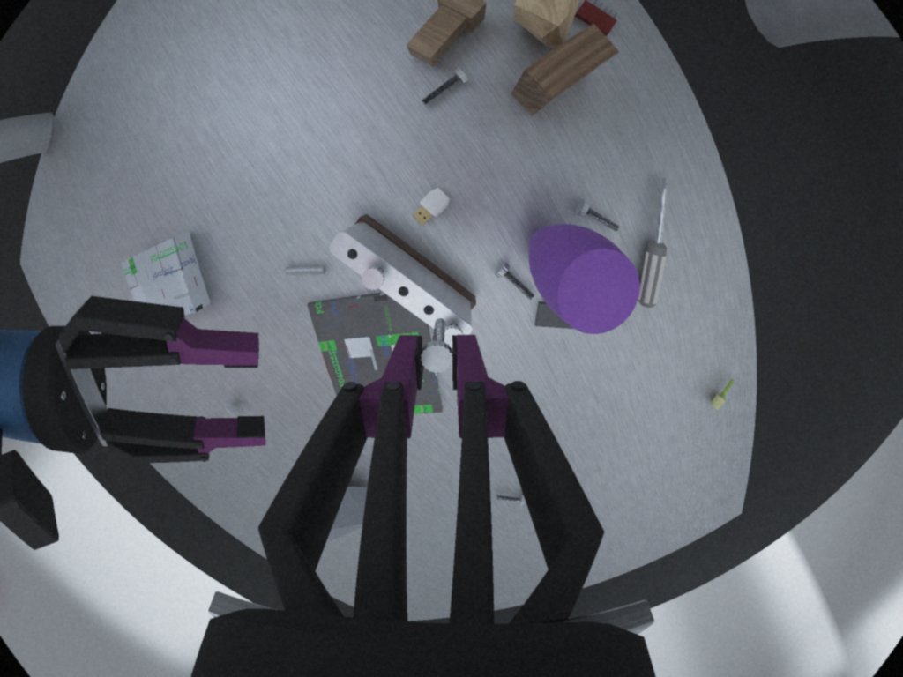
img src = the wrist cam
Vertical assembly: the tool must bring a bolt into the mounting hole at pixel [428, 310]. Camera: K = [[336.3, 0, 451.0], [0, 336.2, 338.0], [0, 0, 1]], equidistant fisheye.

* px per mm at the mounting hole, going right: 1.5
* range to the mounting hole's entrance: 22.9 cm
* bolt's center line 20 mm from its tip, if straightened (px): [437, 339]
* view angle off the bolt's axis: 24.6°
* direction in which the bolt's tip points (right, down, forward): [0.01, -0.46, 0.89]
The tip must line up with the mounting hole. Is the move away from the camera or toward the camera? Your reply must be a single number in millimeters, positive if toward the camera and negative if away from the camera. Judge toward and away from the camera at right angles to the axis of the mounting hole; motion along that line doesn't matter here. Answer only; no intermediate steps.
-13.1
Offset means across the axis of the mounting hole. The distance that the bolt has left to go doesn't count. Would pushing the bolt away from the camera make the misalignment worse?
No
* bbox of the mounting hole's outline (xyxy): [423, 305, 434, 315]
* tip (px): [440, 322]
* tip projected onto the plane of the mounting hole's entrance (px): [444, 294]
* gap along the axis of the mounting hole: 44.7 mm
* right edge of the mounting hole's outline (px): [434, 311]
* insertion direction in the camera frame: [0.04, -0.46, 0.89]
